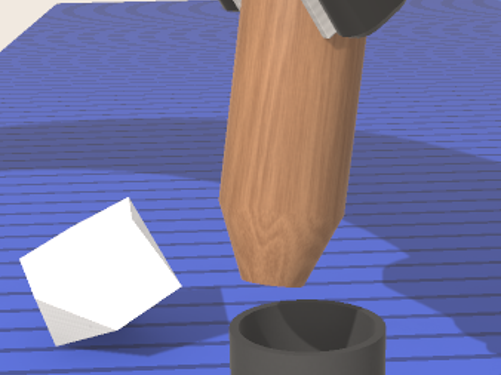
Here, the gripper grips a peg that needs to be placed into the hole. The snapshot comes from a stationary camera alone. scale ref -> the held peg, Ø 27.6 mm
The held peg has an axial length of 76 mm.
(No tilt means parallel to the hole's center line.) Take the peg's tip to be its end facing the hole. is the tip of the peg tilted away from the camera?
no
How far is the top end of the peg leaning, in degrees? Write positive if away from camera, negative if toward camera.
+13°
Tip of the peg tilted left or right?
Left
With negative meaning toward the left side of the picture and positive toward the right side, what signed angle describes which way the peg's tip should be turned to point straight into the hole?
+7°
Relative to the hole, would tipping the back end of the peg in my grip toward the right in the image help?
No
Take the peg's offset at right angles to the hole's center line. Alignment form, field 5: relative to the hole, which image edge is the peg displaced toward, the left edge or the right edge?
Left edge
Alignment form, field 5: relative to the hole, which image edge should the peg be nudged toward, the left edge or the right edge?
Right edge
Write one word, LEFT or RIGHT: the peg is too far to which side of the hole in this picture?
LEFT
